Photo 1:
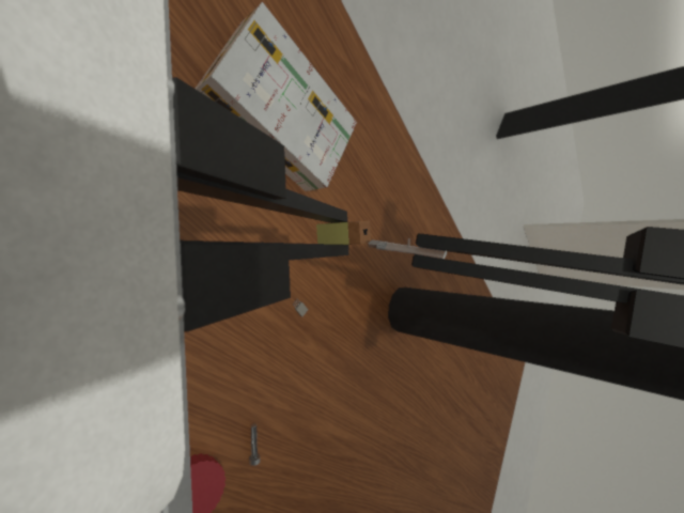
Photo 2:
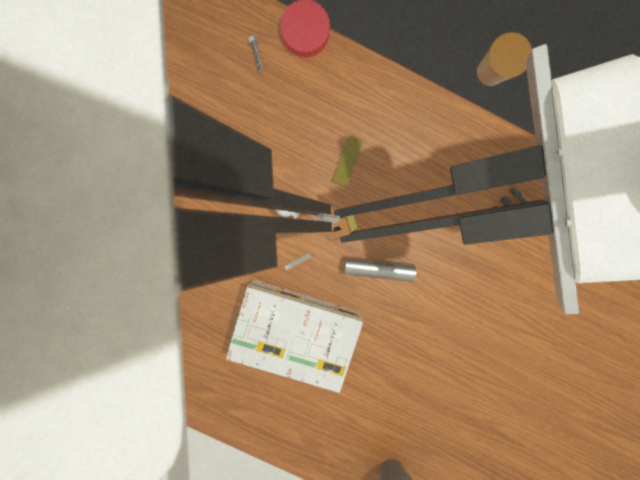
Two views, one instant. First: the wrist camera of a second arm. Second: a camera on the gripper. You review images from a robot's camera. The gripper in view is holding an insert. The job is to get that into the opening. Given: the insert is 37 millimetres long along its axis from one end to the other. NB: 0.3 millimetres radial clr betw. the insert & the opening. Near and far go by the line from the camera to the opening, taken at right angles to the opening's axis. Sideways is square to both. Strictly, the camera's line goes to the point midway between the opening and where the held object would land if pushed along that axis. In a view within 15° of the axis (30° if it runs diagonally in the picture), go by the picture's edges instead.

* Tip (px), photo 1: (369, 243)
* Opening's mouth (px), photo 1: (365, 232)
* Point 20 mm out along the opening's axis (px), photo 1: (404, 230)
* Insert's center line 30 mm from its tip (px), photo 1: (430, 252)
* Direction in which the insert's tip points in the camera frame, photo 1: [-0.88, -0.15, 0.45]
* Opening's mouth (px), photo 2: (336, 228)
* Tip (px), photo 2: (336, 219)
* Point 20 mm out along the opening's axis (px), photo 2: (327, 234)
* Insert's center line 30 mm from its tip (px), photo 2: (322, 218)
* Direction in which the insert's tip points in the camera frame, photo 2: [0.32, -0.03, 0.95]
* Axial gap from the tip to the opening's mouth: 0.0032 m
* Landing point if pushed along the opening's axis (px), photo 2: (338, 219)
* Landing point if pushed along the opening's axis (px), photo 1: (363, 244)
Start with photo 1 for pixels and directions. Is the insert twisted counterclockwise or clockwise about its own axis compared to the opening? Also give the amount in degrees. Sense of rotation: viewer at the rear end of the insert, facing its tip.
Hard to tell from this view: probably between 0° and 30° counterclockwise. I'd look again from closer, or from another side.
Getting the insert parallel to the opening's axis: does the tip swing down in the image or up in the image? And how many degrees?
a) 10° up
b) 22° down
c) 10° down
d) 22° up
c
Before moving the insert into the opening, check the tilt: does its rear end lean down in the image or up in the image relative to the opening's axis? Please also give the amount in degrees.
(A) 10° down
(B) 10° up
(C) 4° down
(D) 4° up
A
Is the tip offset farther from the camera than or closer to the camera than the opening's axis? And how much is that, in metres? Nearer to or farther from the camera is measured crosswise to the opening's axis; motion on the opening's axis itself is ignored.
Closer, 0.0026 m
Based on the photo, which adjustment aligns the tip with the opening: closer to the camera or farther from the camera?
Farther
